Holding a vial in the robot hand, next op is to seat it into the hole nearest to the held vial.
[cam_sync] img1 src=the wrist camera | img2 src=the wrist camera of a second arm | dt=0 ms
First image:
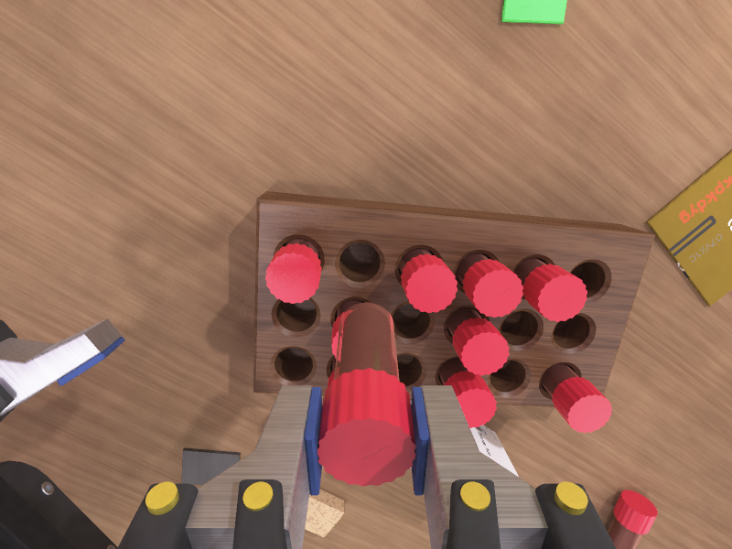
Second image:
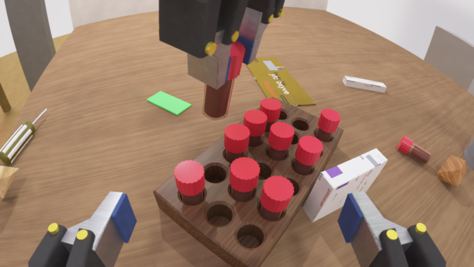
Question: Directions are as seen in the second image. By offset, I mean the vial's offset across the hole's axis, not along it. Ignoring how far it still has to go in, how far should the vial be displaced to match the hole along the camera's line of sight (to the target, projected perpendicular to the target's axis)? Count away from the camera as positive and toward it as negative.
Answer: +1.0 mm
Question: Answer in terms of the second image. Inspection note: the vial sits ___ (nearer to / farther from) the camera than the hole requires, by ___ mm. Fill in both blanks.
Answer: Nearer to, 1.0 mm
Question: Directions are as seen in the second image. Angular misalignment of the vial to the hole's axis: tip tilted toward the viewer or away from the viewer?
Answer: Away
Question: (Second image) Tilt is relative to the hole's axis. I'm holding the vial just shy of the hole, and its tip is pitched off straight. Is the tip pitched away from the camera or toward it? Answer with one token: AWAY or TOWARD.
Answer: AWAY
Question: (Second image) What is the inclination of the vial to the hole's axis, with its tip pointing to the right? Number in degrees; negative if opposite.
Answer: -5.6
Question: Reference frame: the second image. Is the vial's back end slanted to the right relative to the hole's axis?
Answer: Yes
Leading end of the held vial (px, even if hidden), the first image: [366, 323]
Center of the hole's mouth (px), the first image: [360, 264]
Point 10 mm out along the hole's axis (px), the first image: [361, 271]
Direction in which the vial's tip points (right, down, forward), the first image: [0.00, -0.47, 0.88]
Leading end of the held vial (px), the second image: [214, 111]
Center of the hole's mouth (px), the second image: [215, 172]
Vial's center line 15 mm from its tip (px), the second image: [217, 93]
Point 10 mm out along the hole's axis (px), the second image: [215, 164]
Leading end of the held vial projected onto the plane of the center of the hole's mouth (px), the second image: [214, 173]
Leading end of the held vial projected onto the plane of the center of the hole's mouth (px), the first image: [357, 264]
